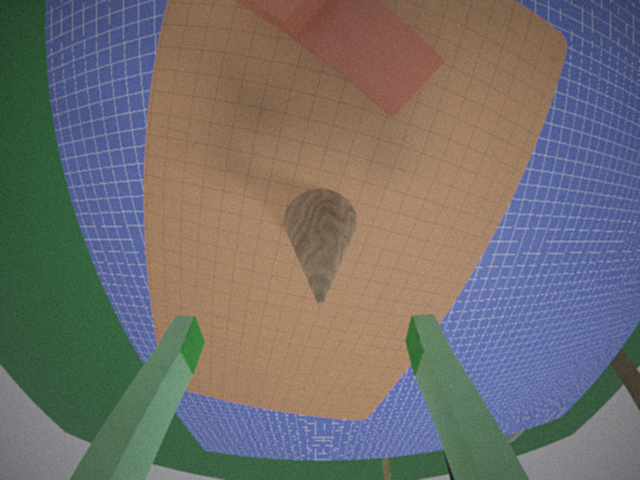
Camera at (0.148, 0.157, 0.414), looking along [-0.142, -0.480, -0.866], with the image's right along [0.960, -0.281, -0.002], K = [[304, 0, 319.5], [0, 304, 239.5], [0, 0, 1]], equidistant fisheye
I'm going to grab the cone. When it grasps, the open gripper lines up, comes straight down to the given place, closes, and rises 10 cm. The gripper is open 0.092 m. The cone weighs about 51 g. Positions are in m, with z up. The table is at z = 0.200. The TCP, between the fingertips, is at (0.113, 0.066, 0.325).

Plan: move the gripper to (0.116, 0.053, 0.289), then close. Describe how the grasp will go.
It's held firmly, and lifts cleanly.

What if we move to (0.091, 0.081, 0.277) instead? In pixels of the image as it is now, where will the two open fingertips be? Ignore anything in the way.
(182, 256) and (342, 254)

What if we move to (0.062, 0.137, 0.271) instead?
(109, 182) and (257, 168)

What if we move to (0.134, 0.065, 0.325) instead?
(241, 325) and (452, 318)

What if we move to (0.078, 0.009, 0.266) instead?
(223, 330) and (348, 331)
